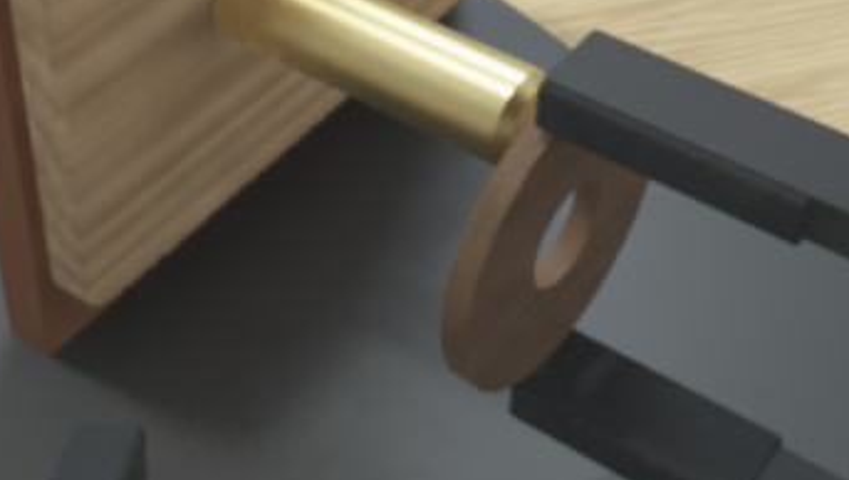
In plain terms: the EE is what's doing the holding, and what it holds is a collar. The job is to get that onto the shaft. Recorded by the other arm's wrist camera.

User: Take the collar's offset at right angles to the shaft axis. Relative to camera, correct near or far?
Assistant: Far
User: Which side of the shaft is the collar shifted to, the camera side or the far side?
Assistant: The camera side, 9 mm.
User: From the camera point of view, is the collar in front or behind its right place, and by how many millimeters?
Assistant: In front, 9 mm
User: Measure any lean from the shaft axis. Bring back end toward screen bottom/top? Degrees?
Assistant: Toward screen top, 2°
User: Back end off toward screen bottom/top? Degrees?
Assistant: Toward screen bottom, 2°
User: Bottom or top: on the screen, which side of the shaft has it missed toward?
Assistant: bottom
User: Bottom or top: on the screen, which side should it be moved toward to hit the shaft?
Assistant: top
